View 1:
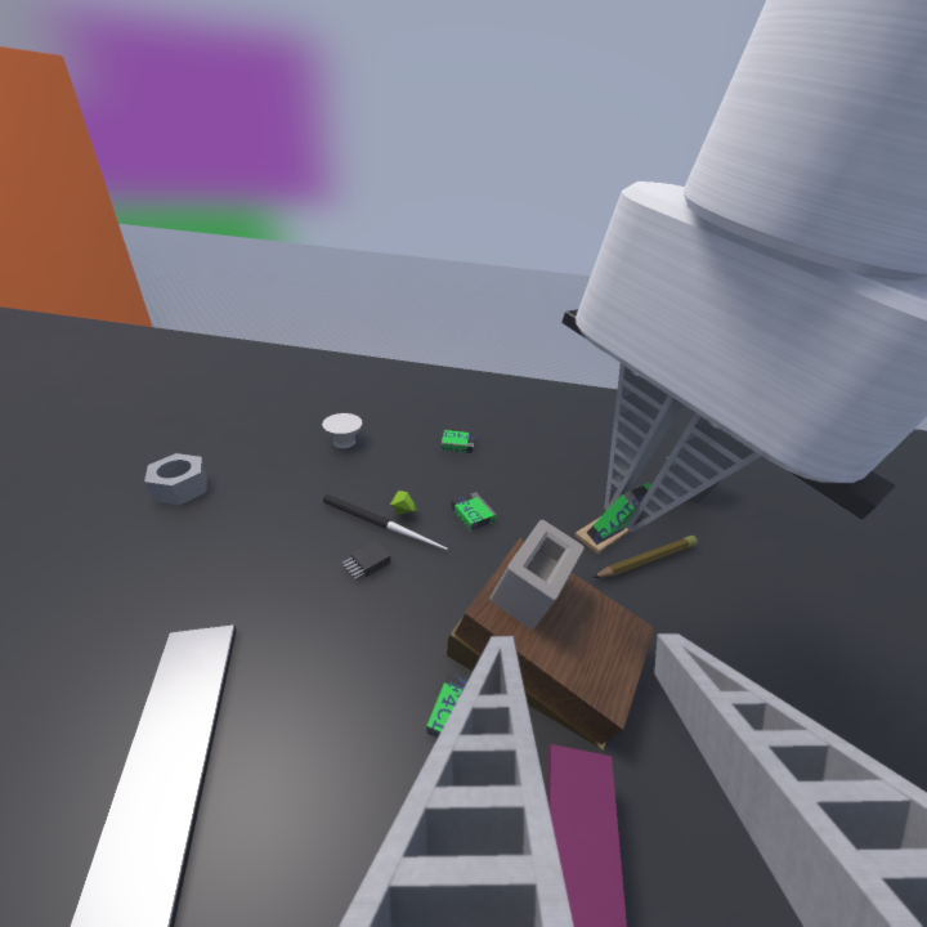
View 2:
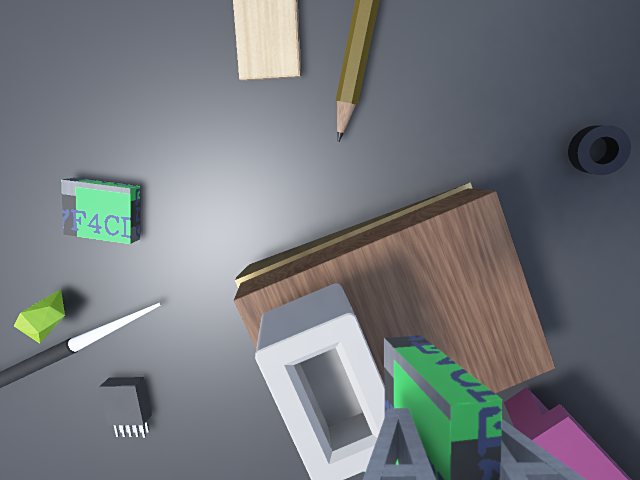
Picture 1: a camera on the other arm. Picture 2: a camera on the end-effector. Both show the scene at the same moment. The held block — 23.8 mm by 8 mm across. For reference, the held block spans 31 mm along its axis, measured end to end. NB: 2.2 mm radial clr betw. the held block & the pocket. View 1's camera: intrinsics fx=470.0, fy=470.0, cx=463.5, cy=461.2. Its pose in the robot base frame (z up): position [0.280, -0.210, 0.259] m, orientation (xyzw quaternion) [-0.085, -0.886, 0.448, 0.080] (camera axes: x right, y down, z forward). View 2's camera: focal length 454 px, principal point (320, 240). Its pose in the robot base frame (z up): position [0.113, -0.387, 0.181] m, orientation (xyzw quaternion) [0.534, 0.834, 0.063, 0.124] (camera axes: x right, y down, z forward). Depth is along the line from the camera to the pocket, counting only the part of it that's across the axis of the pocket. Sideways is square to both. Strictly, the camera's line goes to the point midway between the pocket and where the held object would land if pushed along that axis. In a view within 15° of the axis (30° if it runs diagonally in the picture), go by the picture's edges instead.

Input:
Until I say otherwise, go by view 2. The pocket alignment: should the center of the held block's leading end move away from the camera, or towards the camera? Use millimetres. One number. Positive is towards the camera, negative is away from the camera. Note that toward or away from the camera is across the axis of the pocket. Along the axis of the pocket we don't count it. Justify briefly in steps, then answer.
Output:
View 2: leading end at (402, 391), pocket at (334, 404)
View 1: leading end at (605, 531), pocket at (548, 556)
Let g be the gap along the axis, d the offset away from view 2's camera, and s the offset to the right in view 2
s ≈ 16.2 mm
In view 2 it looks 0.5 mm out along the axis: 0.49 g + 0.86 d - 0.11 s = 0.5
In view 1 it looks 26.8 mm out along the axis: 0.69 g - 0.73 d - 0.04 s = 26.8
Solving: g = 26.6 mm, d = -12.5 mm
Answer: -12.5

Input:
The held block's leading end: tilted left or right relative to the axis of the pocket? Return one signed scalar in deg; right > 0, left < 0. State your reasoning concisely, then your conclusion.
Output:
Leading end at (402, 391)
20 mm back along its center line: (443, 441)
If it were straight, that would be at (432, 449)
The difference has a component of 12.4 px right
At about 5.96 px/mm, that's 12.4 / 5.96 = 2.1 mm
Its rear end leans asin(2.1 / 20) = 6° that way, so its leading end points left
Answer: -6

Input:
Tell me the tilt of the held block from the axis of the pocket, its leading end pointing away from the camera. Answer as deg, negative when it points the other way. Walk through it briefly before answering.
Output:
Leading end at (402, 391)
20 mm back along its center line: (443, 441)
If it were straight, that would be at (432, 449)
The difference has a component of 3.0 px towards the camera
At about 5.37 px/mm, that's 3.0 / 5.37 = 0.6 mm
Its rear end leans asin(0.6 / 20) = 2° that way, so its leading end points away from the camera
Answer: +2

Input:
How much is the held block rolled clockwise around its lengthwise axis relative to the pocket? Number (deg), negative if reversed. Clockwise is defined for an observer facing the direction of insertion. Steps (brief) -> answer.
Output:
Across its leading end, its midline runs from (384, 393) to (420, 389)
Matched to the pocket, that would run from (385, 399) to (419, 383)
So it's rolled about 21° clockwise
Answer: +21
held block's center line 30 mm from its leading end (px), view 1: (640, 495)
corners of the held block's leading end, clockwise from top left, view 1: (585, 532), (613, 518), (623, 530), (596, 545)
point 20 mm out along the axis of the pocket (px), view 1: (562, 533)
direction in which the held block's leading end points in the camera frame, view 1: [-0.36, 0.66, 0.67]
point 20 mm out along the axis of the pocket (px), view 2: (344, 448)
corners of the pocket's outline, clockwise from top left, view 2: (293, 368), (336, 350), (374, 438), (333, 456)
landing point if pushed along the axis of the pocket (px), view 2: (377, 343)
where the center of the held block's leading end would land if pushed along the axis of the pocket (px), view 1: (582, 561)
